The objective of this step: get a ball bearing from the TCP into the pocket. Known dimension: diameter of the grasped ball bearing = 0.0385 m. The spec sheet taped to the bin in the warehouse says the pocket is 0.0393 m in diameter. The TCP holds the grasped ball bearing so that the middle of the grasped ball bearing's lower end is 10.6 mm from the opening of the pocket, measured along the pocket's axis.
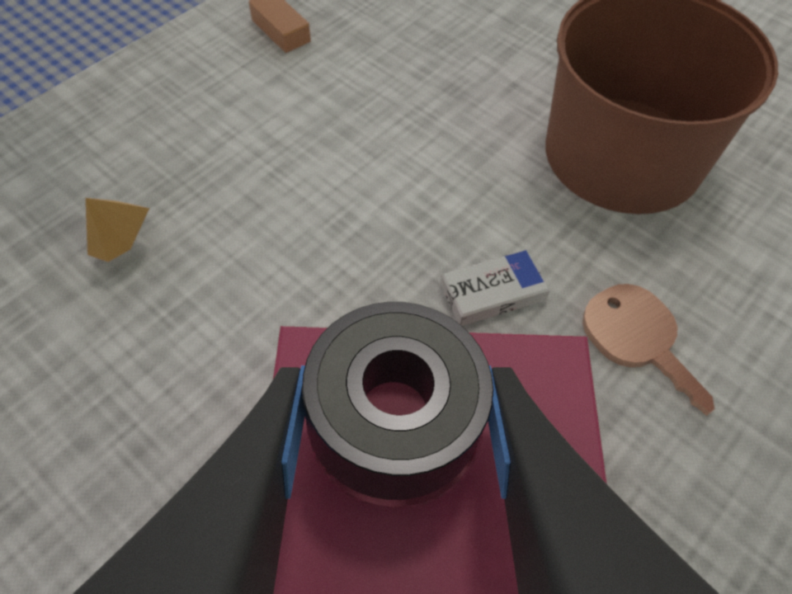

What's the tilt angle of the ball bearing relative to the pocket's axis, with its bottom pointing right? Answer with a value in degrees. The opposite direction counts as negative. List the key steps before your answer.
Bottom at (393, 412)
10 mm back along its center line: (396, 393)
If it were straight, that would be at (394, 393)
The difference has a component of 2.3 px right
At about 4.82 px/mm, that's 2.3 / 4.82 = 0.5 mm
Its top leans asin(0.5 / 10) = 3° that way, so its bottom points left
Answer: -3
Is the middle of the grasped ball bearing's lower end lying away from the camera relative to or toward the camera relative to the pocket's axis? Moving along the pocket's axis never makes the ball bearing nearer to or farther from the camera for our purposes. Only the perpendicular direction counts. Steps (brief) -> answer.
Bottom at (393, 412), pocket at (395, 421)
Gap along the axis ≈ 10.6 mm
Pushed straight in, it lands at (393, 430)
Its miss has a component of 9.3 px toward the camera
Scale that way ≈ 4.04 px/mm
Offset = 9.3 / 4.04 = 2.3 mm
Answer: Toward
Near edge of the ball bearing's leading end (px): (390, 499)
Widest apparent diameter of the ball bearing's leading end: 175 px
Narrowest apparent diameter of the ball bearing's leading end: 162 px
